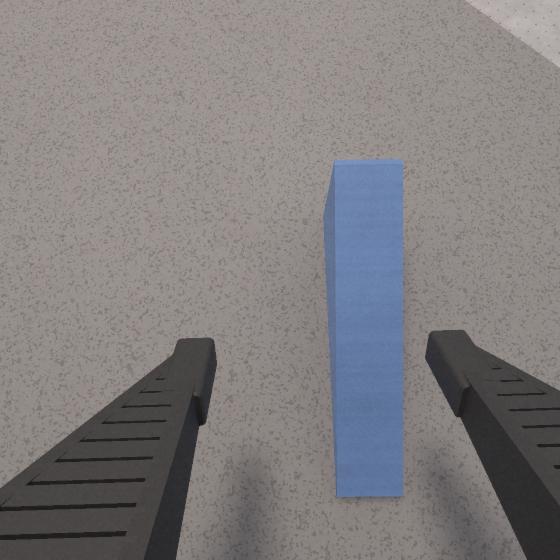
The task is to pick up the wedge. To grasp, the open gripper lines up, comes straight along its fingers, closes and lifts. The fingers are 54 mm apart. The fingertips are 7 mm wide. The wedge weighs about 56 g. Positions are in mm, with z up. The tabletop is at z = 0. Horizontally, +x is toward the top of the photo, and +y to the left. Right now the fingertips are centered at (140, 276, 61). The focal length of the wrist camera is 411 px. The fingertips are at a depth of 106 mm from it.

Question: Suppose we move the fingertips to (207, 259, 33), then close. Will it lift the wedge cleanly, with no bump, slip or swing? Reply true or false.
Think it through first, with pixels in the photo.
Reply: Open fingertips: (283, 178) and (429, 173)
Their height above the table: 33 mm
Way in: clear.
The fingers overlap it by 13 mm from their tips.
Width at the pads: 22 mm
Once gripped, the pads press on it head-on.
Weight: about 56 g
Center of mass: (361, 292)
The pads can hold that.
Answer: true
